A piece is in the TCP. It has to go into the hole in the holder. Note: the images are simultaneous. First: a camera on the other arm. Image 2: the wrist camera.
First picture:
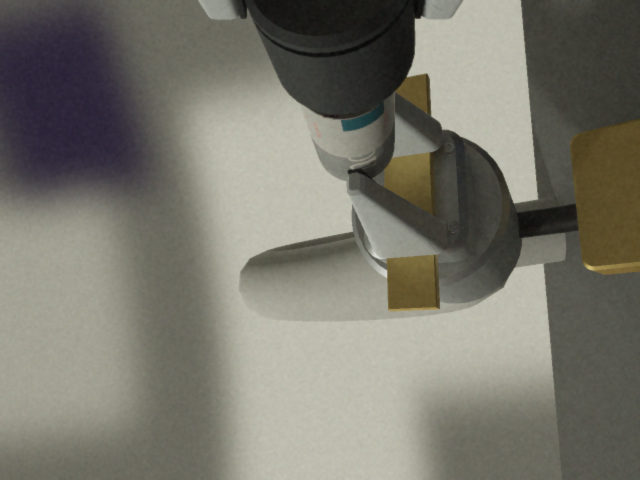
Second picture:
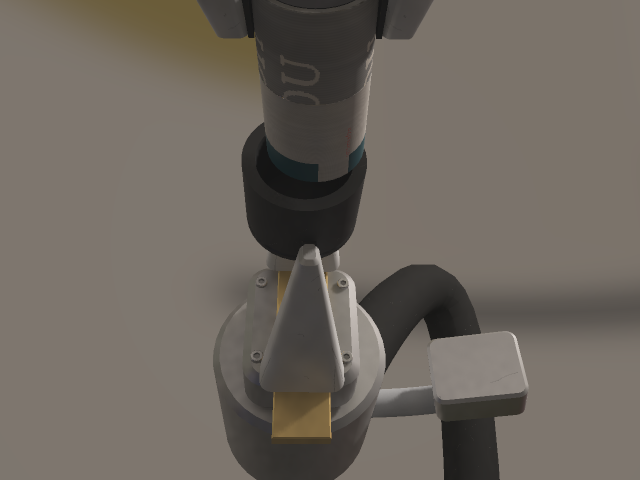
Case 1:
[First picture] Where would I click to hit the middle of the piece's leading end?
[342, 70]

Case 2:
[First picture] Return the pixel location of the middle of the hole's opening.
[343, 49]

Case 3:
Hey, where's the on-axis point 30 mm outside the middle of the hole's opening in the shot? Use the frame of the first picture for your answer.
[356, 108]

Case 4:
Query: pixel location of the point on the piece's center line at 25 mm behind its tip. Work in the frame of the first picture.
[350, 113]

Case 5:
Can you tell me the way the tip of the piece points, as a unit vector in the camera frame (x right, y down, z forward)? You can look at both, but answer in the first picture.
[-0.10, -0.21, -0.97]

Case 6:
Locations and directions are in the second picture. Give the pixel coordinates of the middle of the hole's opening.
[304, 158]

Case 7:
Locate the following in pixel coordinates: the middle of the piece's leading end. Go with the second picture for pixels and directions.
[315, 145]

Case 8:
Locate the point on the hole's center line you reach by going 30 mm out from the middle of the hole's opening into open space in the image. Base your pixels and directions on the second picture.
[308, 76]

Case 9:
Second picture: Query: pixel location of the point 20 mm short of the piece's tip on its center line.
[315, 88]

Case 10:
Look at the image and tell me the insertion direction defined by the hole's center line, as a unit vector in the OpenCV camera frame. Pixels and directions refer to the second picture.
[-0.07, 0.50, 0.86]

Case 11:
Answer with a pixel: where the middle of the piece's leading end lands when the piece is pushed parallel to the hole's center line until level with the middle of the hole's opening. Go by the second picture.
[314, 156]

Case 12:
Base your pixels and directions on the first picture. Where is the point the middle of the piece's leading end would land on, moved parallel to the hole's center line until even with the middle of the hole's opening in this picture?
[340, 60]

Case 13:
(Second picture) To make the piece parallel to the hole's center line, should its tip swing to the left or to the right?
left

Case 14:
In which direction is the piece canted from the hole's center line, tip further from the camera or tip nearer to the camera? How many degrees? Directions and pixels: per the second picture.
2° nearer

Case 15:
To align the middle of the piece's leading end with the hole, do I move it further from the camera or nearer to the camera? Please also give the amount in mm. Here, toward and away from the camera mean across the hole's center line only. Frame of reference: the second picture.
1.0 mm nearer

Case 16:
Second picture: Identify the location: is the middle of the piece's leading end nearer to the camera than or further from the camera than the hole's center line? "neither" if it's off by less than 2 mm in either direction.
neither

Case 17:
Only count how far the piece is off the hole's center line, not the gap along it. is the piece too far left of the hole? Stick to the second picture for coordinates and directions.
no

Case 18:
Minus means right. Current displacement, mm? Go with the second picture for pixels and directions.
-2.7 mm

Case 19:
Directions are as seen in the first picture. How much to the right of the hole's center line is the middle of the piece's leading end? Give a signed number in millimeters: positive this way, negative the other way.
-1.3

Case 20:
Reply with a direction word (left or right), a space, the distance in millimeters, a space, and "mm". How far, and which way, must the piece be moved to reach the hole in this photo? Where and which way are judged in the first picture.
right 1.3 mm
